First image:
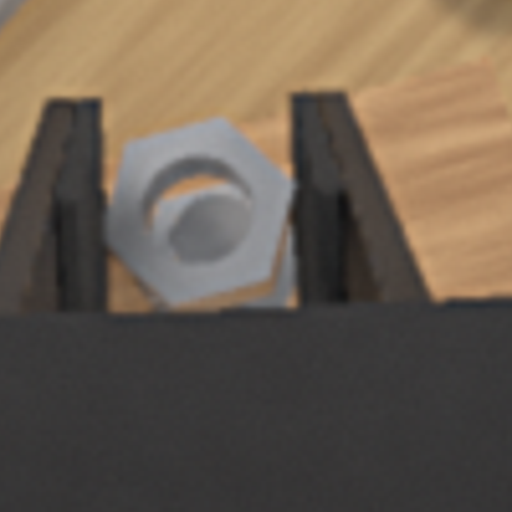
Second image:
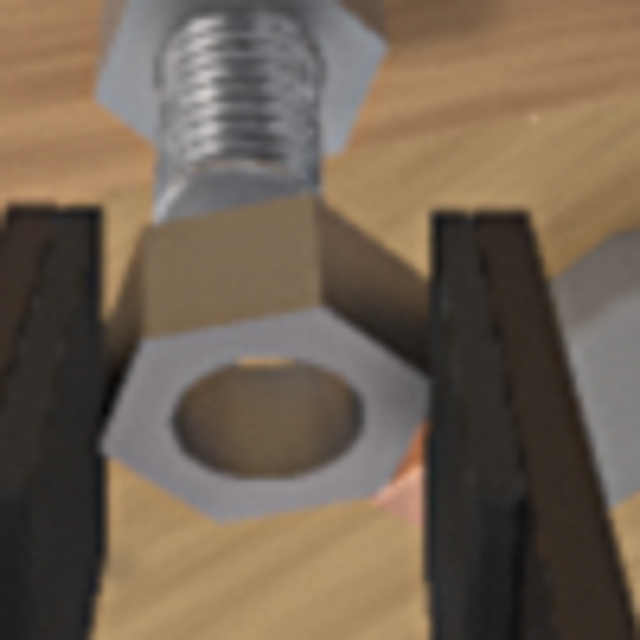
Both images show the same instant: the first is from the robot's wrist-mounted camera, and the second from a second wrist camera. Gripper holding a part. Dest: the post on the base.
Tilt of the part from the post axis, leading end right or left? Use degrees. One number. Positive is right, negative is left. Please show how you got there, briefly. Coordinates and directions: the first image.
Leading end at [203, 229]
10 mm back along its center line: [196, 206]
If it were straight, that would be at [199, 209]
The difference has a component of 3.9 px left
At about 11.03 px/mm, that's 3.9 / 11.03 = 0.4 mm
Its rear end leans asin(0.4 / 10) = 2° that way, so its leading end points right
=> 2
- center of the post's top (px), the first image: [217, 238]
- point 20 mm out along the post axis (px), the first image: [212, 198]
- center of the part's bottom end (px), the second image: [261, 303]
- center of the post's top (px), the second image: [239, 227]
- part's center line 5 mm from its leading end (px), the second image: [265, 371]
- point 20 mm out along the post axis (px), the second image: [239, 498]
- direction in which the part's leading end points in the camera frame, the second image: [-0.04, -0.59, 0.81]
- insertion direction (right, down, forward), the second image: [0.00, -0.57, 0.82]
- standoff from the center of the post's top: 6.2 mm
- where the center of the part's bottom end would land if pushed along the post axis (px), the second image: [261, 225]
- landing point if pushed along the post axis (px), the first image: [205, 240]

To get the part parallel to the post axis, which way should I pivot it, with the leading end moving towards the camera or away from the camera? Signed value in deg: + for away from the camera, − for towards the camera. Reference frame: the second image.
1

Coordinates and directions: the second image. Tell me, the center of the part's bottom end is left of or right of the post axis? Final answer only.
right

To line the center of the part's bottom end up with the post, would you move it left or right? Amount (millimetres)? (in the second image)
1.2 mm left
